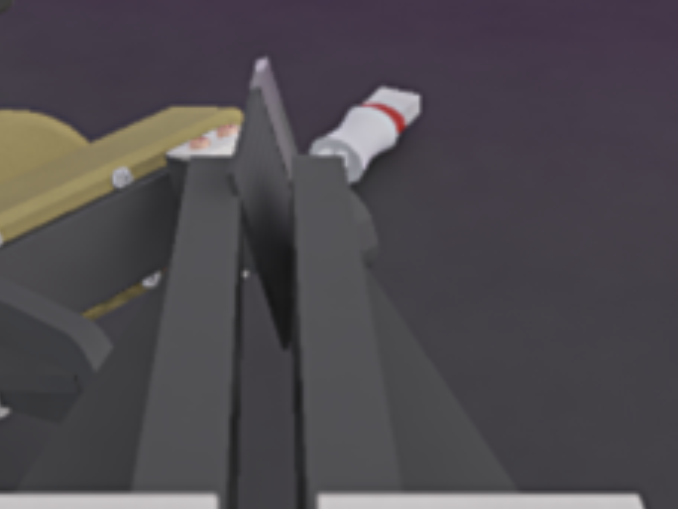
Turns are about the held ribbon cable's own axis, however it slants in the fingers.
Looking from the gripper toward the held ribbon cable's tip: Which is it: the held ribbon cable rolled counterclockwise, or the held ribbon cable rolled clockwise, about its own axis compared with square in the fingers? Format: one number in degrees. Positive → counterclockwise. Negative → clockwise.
18
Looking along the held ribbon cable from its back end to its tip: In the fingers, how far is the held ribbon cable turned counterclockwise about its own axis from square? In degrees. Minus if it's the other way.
18
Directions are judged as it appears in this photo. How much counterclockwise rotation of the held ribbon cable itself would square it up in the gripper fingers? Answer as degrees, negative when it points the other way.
-18
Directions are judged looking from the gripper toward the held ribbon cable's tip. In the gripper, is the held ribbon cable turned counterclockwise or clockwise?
counterclockwise
